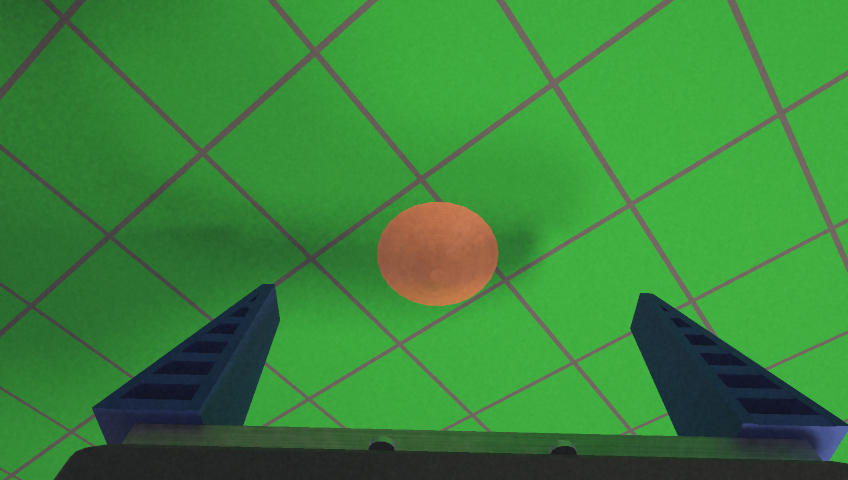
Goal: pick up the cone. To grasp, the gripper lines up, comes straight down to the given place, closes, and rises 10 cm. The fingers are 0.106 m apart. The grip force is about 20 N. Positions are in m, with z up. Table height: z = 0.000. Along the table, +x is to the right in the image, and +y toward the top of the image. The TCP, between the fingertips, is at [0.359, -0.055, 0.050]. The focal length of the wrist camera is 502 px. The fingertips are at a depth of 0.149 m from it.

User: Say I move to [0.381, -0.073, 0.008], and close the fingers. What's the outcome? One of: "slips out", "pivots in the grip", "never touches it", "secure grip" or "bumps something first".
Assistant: slips out

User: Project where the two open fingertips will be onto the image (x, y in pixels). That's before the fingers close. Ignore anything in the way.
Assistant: [371, 275] and [645, 281]
